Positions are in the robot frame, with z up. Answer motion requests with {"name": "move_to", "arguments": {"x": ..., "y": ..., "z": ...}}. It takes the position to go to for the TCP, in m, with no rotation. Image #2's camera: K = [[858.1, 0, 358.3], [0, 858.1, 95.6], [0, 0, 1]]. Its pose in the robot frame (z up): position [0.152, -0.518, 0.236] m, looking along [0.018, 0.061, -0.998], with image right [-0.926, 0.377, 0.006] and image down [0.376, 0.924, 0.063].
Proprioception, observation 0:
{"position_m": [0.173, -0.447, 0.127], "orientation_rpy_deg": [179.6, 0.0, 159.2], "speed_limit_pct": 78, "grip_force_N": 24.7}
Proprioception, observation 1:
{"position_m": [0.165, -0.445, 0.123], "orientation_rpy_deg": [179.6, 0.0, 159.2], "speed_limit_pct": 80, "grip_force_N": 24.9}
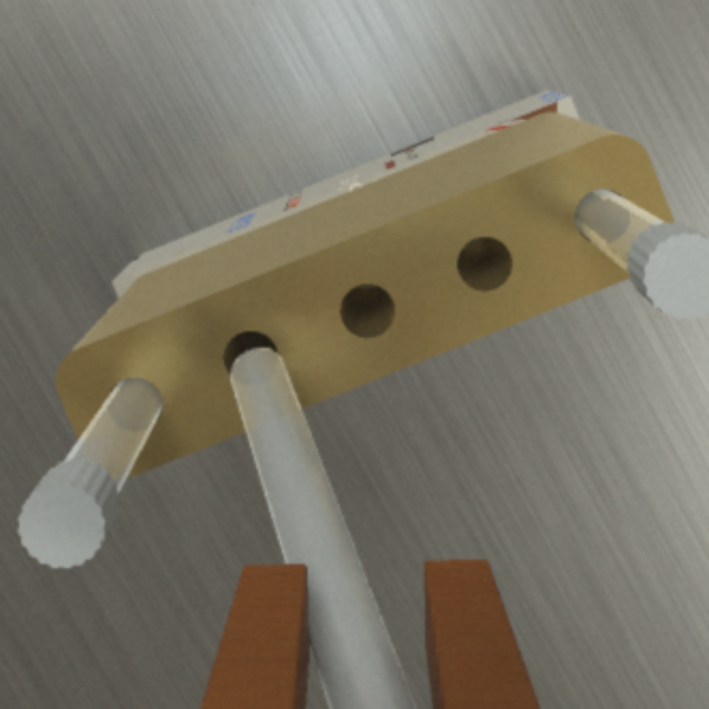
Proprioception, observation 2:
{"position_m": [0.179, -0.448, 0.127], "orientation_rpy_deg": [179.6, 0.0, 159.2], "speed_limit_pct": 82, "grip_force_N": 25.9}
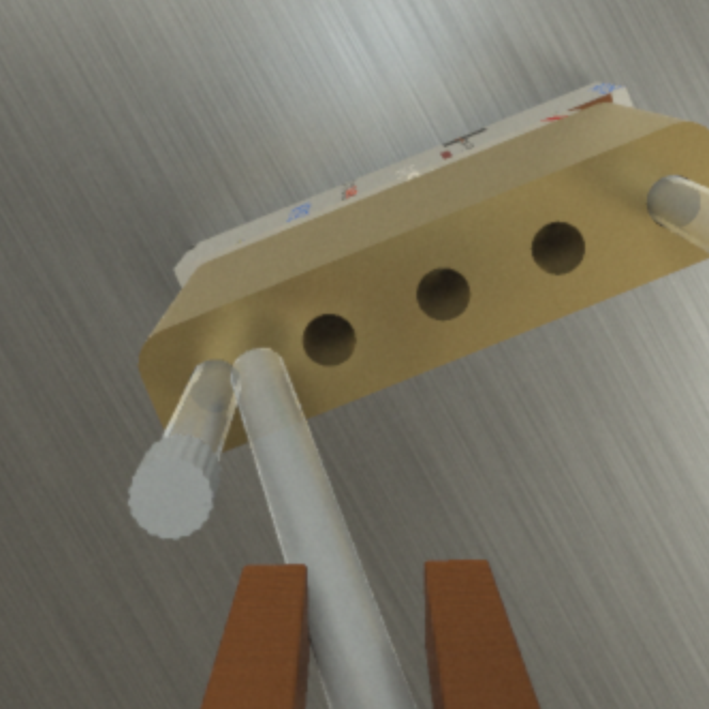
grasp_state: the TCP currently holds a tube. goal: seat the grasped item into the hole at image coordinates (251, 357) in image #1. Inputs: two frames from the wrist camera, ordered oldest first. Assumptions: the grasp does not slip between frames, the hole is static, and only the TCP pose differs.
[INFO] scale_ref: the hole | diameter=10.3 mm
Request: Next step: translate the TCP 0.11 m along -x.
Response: {"name": "move_to", "arguments": {"x": 0.069, "y": -0.448, "z": 0.127}}

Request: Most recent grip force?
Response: 25.9 N

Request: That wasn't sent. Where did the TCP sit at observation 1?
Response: [0.165, -0.445, 0.123]
